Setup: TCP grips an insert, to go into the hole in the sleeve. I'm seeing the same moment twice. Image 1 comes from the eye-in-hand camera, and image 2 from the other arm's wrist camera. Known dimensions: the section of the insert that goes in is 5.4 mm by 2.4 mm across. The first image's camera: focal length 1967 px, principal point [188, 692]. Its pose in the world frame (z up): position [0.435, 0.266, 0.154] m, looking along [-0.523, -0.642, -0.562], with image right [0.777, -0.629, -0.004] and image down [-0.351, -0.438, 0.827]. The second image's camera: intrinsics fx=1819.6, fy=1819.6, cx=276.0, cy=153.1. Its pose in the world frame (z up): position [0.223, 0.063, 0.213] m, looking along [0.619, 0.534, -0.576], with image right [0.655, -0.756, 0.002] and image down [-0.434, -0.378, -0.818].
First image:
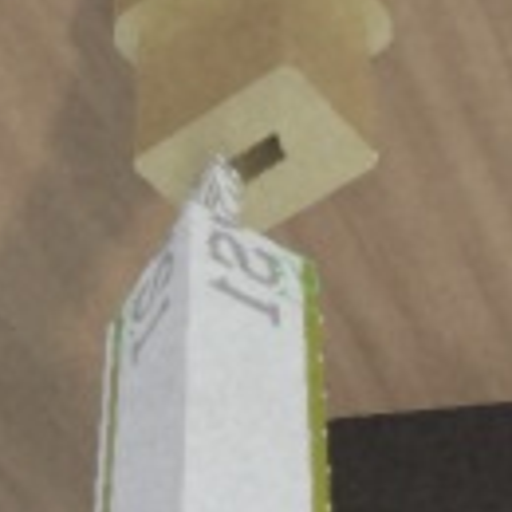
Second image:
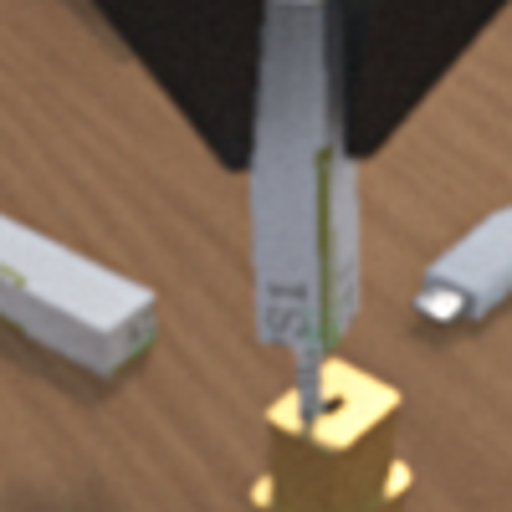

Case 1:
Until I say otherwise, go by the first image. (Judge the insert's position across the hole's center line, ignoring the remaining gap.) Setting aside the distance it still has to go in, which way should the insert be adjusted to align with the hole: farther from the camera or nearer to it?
Nearer

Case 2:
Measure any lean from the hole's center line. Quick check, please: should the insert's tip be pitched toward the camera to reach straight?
Yes

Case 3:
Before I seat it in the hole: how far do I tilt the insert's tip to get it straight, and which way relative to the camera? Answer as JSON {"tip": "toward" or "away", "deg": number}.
{"tip": "toward", "deg": 9.4}

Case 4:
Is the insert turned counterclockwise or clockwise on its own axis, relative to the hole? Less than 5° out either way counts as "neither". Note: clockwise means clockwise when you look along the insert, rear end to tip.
Counterclockwise

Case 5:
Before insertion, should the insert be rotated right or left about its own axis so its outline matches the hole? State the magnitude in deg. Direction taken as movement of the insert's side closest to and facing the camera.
Right, 21.5°
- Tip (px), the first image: [212, 185]
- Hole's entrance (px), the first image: [255, 162]
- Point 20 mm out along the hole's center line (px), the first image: [259, 349]
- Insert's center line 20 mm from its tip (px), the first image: [210, 337]
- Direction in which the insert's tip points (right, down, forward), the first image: [0.01, -0.73, 0.69]
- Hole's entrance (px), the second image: [333, 405]
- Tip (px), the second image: [312, 413]
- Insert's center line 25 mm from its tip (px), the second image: [307, 260]
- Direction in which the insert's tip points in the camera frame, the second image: [0.04, 0.90, 0.44]
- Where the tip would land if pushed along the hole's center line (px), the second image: [312, 416]
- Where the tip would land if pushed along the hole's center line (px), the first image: [212, 179]

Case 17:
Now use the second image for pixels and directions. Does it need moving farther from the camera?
Yes.

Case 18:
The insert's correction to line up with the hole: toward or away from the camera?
Away
